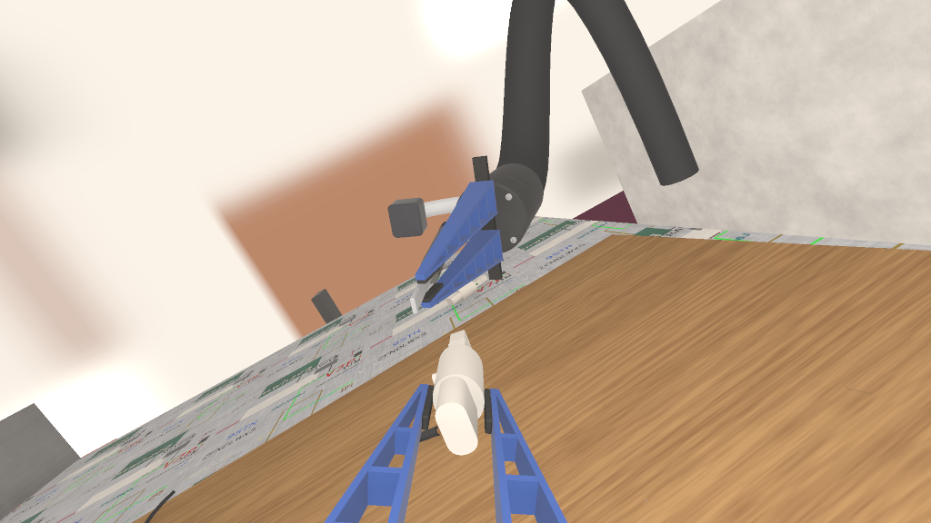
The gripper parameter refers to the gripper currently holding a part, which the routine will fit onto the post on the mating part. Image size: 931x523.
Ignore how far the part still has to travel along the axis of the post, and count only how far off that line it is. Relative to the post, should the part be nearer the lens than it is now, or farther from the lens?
Nearer
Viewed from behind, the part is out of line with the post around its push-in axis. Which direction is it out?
Counterclockwise
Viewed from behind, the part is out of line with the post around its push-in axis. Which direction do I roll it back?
Clockwise
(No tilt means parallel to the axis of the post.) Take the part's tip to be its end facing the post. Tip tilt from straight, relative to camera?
10° away from the camera.
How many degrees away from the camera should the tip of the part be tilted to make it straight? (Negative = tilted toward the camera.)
-10°
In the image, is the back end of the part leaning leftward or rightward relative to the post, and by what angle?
Rightward, 2°
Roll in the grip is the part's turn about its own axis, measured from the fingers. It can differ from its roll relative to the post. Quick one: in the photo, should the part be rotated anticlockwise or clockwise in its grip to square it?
It should be rotated clockwise in its grip.
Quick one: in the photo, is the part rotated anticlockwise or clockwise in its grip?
It's rotated anticlockwise in its grip.
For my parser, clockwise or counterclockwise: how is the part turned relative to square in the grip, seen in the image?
counterclockwise
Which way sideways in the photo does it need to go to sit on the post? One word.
left
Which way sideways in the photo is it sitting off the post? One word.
right
